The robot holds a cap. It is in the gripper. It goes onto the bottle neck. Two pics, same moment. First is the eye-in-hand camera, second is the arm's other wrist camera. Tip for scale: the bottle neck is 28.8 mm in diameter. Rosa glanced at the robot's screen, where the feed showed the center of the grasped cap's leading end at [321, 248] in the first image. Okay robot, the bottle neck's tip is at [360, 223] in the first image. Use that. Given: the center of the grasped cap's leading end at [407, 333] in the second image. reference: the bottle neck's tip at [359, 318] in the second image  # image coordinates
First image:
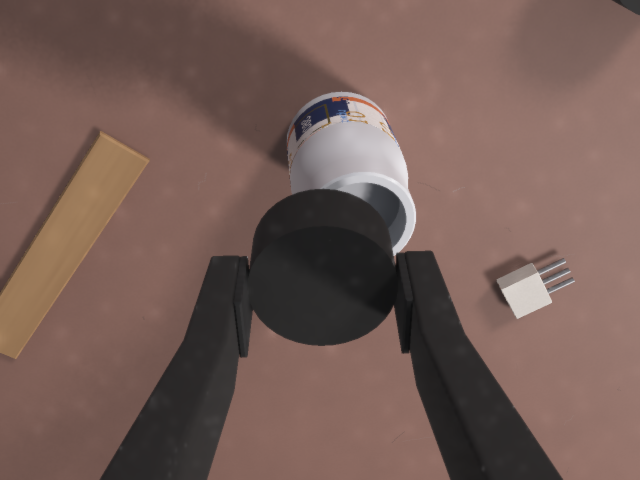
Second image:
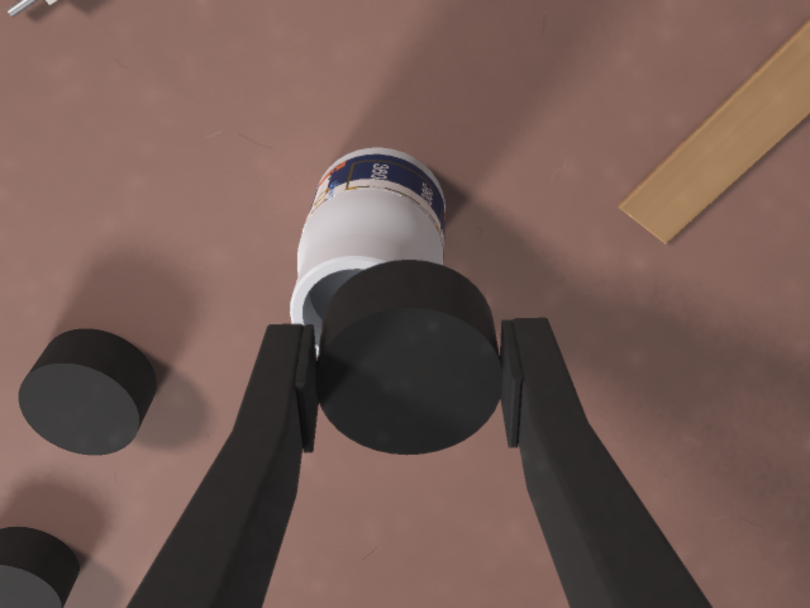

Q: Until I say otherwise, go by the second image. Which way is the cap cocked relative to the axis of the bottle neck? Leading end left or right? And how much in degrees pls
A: left, 4°

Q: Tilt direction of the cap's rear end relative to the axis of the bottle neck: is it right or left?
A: right

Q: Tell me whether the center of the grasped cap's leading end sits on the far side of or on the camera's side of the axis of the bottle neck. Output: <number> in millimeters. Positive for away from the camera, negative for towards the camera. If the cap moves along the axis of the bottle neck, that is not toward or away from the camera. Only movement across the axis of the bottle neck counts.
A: -3.3

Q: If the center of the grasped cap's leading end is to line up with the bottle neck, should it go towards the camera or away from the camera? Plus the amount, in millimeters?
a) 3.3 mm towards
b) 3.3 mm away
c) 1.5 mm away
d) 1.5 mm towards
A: b

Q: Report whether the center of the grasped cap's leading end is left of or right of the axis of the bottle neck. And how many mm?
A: right, 9.9 mm

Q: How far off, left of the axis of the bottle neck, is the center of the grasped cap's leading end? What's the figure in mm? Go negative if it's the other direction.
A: -9.9

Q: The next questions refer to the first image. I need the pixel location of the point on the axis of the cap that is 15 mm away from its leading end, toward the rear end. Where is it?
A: [322, 286]

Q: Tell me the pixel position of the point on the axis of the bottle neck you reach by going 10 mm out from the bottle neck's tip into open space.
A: [365, 245]

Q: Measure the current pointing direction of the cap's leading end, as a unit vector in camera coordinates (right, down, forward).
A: [-0.01, -0.55, 0.83]

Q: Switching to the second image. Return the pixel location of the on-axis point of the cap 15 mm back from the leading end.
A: [409, 381]

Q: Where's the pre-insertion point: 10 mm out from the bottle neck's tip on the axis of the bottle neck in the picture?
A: [354, 347]

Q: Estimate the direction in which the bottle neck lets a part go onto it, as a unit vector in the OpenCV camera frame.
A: [0.06, -0.55, 0.83]

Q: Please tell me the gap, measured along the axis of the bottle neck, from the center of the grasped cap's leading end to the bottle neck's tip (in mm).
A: 7.3 mm

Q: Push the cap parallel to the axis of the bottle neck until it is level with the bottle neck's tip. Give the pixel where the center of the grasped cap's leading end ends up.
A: [410, 311]

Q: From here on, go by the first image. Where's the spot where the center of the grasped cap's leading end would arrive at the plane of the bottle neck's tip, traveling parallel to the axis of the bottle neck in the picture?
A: [319, 232]

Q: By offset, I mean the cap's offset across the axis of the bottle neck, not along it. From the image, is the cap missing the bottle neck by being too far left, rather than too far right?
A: Yes

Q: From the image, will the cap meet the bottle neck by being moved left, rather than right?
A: No
